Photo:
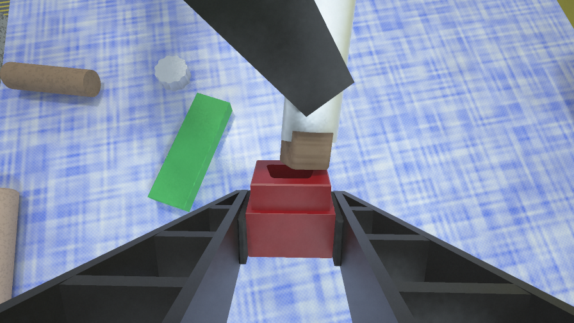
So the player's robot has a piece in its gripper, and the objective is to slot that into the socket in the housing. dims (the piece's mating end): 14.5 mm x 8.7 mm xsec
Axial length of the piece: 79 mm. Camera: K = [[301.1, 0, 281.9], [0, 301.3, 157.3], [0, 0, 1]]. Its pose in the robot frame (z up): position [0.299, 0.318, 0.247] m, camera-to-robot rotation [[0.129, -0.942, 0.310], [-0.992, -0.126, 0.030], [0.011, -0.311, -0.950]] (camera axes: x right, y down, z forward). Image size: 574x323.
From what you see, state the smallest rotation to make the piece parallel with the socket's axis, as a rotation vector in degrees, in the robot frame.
[-2, -10, 4]
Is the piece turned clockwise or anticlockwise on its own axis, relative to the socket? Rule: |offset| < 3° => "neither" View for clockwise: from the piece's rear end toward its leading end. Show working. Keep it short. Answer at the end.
Across its leading end, its midline runs from [283, 165] to [328, 165]
Matched to the socket, that would run from [283, 163] to [329, 167]
So it's rolled about 15° anticlockwise
So: anticlockwise
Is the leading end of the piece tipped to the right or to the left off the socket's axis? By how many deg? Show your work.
Leading end at [306, 165]
30 mm back along its center line: [318, 57]
If it were straight, that would be at [309, 57]
The difference has a component of 9.5 px to the right
At about 3.89 px/mm, that's 9.5 / 3.89 = 2.4 mm
Its rear end leans asin(2.4 / 30) = 5° that way, so its leading end points to the left
So: left, 5°
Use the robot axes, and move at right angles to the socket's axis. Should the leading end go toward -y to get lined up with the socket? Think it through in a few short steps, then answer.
Move to the right ≈ -4.5 mm, along [0.09, -0.99, 0.06]
Move away from the viewer ≈ -0.1 mm, along [0.67, 0.02, -0.74]
y: -4.5 × -0.99 + -0.1 × 0.02 = 4.5 mm
So: no
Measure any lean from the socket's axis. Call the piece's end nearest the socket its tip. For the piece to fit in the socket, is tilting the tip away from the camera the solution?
Yes
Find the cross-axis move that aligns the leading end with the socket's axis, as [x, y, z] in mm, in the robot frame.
[-0.5, 4.5, -0.2]
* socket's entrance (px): [290, 171]
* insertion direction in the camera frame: [0.00, 0.91, 0.41]
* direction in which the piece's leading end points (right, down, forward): [-0.09, 0.96, 0.26]
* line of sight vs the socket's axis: 63°
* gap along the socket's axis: 1.9 mm
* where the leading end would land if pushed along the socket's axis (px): [306, 171]
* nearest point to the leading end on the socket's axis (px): [290, 165]
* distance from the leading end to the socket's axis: 4.5 mm
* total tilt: 11°
